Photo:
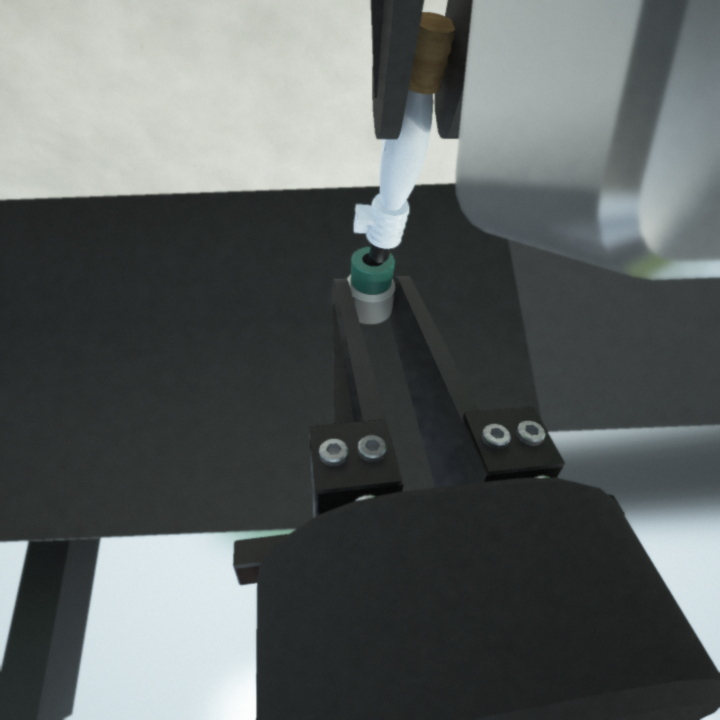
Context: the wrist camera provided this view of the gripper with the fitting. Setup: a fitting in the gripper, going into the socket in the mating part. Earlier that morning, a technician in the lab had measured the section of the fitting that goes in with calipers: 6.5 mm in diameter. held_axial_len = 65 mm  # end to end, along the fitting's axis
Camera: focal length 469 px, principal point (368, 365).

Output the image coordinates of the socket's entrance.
(373, 259)
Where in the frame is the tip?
(379, 255)
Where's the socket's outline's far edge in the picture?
(373, 252)
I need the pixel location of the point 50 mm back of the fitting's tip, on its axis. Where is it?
(416, 98)
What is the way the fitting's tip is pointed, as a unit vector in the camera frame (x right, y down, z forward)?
[-0.15, 0.52, 0.84]
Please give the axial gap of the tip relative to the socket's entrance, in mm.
6 mm
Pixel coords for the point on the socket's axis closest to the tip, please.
(374, 245)
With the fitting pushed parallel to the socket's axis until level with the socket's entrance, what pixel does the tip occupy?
(377, 269)
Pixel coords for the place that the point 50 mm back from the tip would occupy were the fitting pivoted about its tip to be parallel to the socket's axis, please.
(397, 83)
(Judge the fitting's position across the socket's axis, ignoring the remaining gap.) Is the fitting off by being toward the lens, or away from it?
Toward the lens, 5 mm.
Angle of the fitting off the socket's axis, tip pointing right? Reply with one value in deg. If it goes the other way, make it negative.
-5.4
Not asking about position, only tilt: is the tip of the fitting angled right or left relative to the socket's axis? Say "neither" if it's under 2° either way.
left
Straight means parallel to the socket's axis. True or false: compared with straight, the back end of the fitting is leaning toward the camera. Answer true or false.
true
